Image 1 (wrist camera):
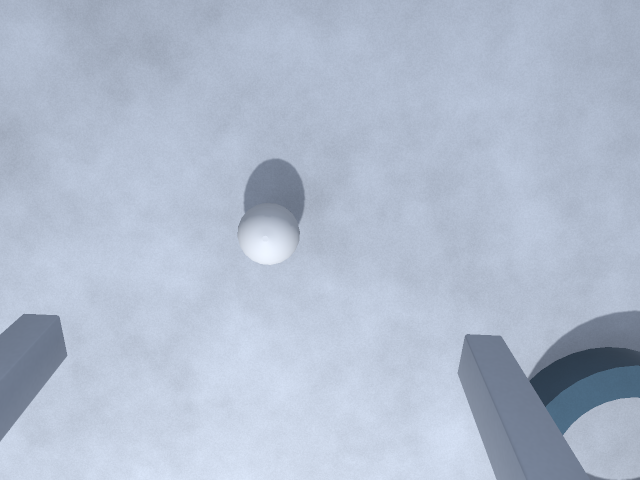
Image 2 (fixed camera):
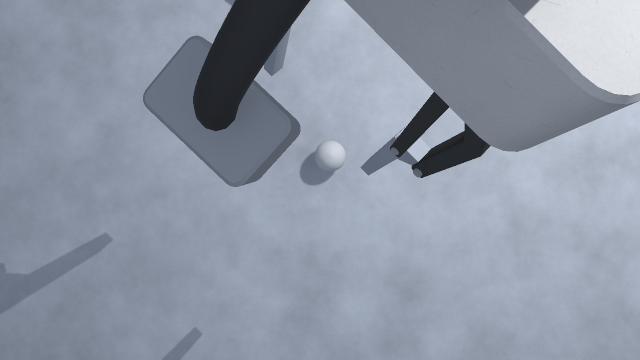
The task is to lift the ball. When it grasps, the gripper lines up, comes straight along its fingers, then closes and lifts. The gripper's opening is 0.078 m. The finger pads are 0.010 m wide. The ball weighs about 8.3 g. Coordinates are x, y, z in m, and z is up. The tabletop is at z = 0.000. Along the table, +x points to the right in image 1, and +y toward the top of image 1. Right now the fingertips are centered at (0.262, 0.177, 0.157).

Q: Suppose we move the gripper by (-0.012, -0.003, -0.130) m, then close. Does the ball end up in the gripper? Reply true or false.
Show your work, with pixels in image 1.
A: Open fingertips: (185, 243) and (355, 251)
Their height above the table: 0.027 m
Way in: clear.
The fingers overlap it by 0.002 m from their tips.
They meet a corner or a slope.
That's too steep for friction to hold.
Answer: false
